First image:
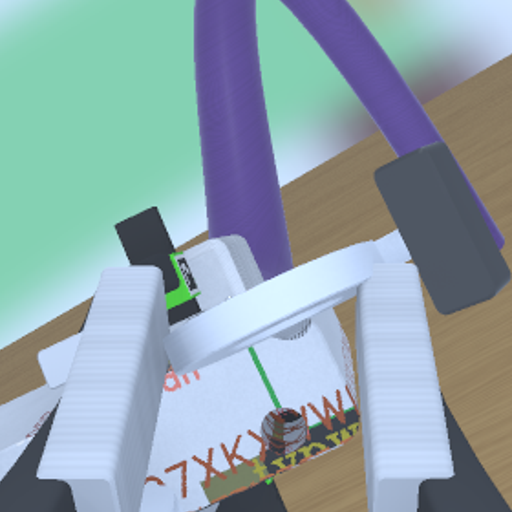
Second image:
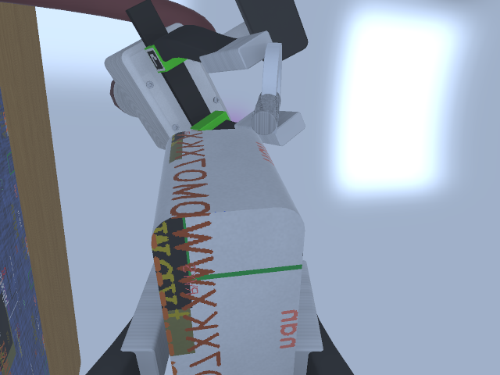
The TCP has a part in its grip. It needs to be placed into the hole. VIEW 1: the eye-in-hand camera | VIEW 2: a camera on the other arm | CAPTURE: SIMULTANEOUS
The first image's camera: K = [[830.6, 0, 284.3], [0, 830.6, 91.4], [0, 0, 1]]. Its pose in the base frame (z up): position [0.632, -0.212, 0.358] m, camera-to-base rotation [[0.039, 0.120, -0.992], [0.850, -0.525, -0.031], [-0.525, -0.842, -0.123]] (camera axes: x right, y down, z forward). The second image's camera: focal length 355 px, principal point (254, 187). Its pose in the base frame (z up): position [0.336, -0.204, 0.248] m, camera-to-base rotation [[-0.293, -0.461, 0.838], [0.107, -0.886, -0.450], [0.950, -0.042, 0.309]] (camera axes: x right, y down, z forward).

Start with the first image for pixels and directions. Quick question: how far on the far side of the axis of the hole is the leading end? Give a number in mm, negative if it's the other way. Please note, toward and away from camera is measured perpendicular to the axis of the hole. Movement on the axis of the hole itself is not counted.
-30.3

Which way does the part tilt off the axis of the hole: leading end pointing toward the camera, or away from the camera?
away

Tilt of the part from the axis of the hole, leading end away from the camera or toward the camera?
away

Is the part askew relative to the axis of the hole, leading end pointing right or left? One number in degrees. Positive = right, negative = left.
3.0

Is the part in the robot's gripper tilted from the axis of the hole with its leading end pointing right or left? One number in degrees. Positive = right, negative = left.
3.0
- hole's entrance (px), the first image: (283, 430)
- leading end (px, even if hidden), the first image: (289, 317)
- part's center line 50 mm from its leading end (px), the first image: (273, 305)
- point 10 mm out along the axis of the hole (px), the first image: (282, 449)
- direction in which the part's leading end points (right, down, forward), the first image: [0.06, 0.30, 0.95]
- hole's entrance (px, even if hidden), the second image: (195, 179)
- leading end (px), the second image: (263, 123)
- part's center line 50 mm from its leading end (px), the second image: (274, 82)
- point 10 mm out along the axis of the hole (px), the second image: (195, 167)
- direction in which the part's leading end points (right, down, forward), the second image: [-0.13, 0.56, -0.82]
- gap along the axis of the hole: 13.2 mm
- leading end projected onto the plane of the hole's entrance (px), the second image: (270, 135)
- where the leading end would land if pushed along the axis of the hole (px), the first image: (291, 301)

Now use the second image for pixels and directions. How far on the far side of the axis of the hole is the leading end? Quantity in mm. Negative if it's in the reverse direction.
-8.5

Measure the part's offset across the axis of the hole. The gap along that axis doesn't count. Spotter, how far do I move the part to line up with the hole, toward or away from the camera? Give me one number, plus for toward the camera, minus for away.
-8.5 mm
